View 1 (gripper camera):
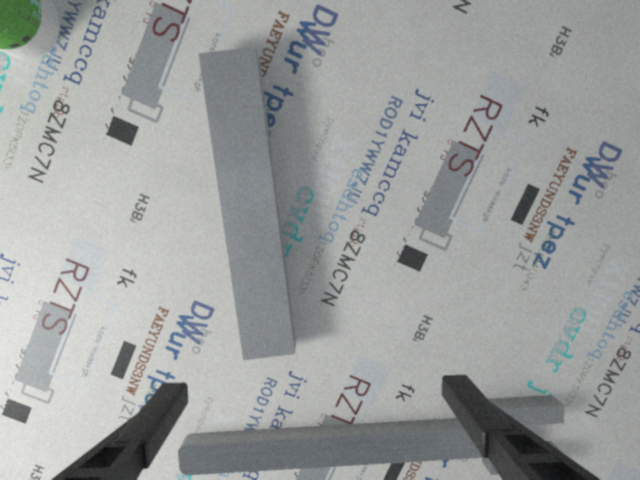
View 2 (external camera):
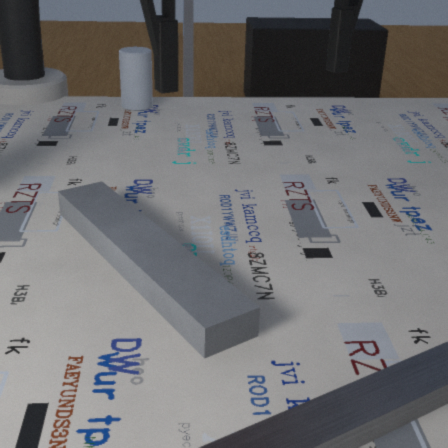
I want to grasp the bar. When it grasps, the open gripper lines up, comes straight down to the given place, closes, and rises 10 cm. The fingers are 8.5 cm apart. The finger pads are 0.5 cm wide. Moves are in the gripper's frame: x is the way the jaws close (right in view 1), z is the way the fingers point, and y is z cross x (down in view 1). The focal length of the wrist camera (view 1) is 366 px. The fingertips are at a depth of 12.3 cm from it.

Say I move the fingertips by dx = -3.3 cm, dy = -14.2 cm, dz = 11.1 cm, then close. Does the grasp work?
Yes.

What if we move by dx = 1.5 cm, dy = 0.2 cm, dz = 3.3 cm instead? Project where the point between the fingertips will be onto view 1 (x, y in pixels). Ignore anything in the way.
[350, 353]

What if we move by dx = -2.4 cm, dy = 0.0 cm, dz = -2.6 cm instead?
[227, 442]
